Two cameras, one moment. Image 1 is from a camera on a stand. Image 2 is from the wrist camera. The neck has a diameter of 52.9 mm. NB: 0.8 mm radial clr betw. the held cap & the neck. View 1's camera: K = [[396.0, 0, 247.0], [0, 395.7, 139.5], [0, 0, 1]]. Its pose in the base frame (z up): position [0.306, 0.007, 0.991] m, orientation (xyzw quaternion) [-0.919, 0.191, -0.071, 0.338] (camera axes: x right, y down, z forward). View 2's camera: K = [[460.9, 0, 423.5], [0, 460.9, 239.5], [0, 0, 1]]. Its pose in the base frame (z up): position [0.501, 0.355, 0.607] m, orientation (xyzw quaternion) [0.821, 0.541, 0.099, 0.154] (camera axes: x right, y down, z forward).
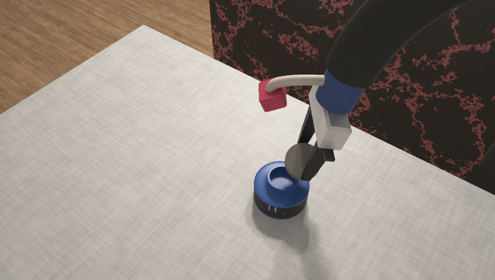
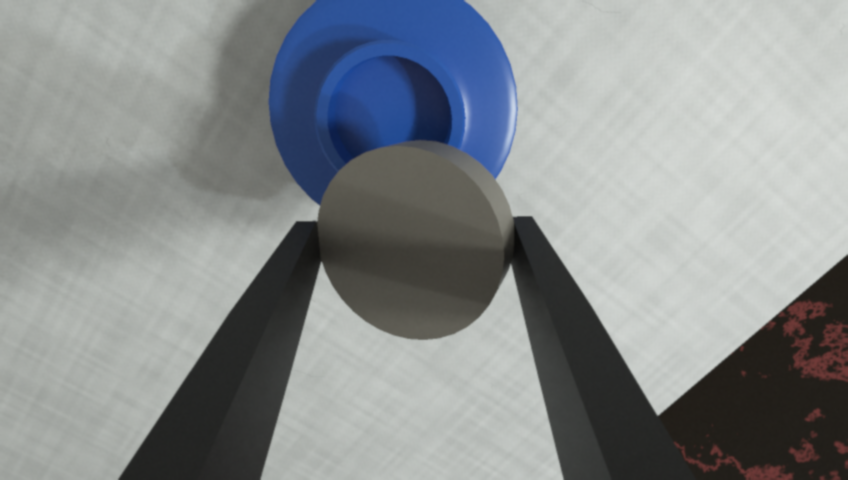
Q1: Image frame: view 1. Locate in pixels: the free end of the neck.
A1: [282, 176]
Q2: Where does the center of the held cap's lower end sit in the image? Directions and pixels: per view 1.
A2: [302, 163]
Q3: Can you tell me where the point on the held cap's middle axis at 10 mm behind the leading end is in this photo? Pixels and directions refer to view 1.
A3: [303, 161]
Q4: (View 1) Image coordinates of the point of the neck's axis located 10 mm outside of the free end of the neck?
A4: [282, 173]
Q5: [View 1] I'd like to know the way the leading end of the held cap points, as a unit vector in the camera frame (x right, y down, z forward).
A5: [0.05, 0.34, 0.94]
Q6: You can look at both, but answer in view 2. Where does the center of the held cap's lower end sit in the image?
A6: [424, 232]
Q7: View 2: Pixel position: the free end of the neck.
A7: [389, 122]
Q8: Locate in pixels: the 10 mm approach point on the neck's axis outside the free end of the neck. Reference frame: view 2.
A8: [387, 126]
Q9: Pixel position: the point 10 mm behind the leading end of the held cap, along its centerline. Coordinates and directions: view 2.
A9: [412, 241]
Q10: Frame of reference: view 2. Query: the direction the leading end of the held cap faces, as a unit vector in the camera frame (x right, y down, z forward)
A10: [0.36, -0.29, 0.89]
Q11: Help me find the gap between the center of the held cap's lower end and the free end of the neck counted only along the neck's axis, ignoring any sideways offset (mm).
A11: 22.3 mm
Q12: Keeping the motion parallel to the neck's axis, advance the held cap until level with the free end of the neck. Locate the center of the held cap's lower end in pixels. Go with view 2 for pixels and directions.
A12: [424, 211]
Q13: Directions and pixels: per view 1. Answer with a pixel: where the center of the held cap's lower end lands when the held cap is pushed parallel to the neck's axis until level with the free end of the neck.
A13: [301, 171]
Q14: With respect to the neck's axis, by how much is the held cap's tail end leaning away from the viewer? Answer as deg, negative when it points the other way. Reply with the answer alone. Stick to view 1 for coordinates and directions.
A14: -21
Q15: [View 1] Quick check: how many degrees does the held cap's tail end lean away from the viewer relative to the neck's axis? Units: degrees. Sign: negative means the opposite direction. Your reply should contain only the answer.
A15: -21
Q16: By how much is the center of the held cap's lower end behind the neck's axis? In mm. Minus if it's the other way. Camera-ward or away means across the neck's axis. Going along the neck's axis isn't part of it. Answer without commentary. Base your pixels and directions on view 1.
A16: +18.1
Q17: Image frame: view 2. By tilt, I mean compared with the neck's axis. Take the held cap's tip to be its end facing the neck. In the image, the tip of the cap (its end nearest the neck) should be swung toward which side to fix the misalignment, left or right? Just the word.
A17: left
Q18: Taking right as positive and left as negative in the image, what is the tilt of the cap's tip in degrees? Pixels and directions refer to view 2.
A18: 21°
